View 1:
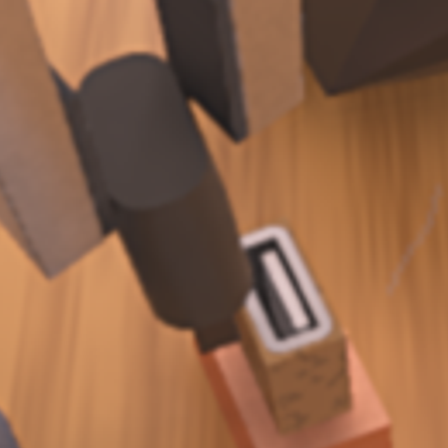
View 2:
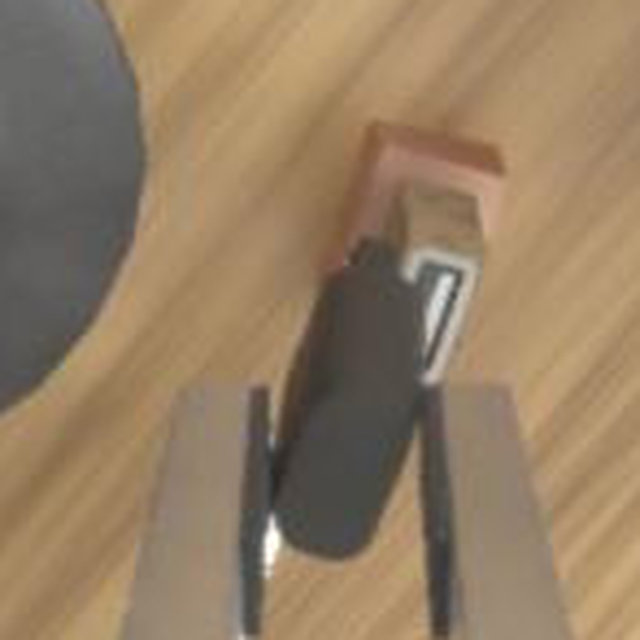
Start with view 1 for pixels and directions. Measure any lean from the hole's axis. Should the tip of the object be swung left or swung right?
It should be swung left.

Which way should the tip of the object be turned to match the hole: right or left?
Left

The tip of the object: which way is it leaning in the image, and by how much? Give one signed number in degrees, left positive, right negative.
-3°

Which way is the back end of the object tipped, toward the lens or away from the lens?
Toward the lens

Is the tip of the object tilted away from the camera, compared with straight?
Yes

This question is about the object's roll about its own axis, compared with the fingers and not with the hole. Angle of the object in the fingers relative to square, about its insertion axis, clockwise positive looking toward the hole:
+20°

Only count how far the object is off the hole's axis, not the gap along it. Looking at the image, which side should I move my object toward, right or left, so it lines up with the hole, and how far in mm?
Right, 8 mm

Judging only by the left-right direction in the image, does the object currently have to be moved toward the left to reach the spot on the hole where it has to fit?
No
